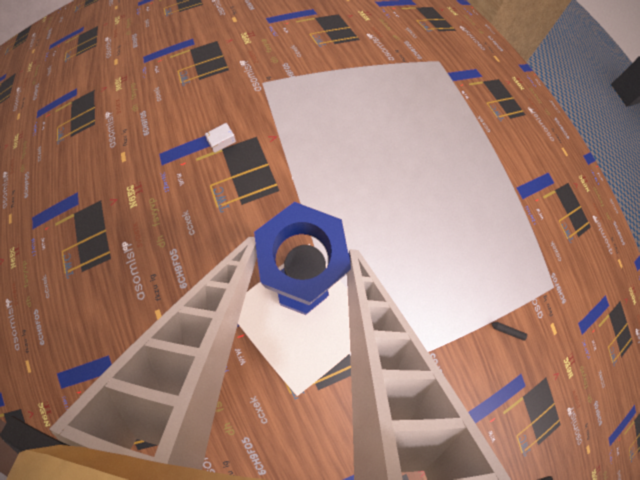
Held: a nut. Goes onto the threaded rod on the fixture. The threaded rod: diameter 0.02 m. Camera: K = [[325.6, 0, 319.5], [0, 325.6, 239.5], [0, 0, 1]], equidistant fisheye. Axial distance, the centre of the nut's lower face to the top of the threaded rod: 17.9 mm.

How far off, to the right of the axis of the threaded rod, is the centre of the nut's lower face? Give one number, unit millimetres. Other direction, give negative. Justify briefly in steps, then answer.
Lower end at (301, 259), threaded rod at (305, 264)
Gap along the axis ≈ 17.9 mm
Pushed straight on, it lands at (300, 268)
Its miss has a component of 4.7 px to the left
Scale that way ≈ 2.19 px/mm
Offset = 4.7 / 2.19 = 2.1 mm
So: -2.1

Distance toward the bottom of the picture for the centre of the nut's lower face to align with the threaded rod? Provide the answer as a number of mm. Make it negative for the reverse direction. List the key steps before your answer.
Lower end at (301, 259), threaded rod at (305, 264)
Gap along the axis ≈ 17.9 mm
Pushed straight on, it lands at (300, 268)
Its miss has a component of 4.6 px toward the bottom of the picture
Scale that way ≈ 2.14 px/mm
Offset = 4.6 / 2.14 = 2.1 mm
So: -2.1
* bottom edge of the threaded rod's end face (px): (305, 283)
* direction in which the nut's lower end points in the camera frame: [-0.06, 0.25, 0.97]
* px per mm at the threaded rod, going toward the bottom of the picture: 2.1
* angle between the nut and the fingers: 44°
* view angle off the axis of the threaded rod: 13°
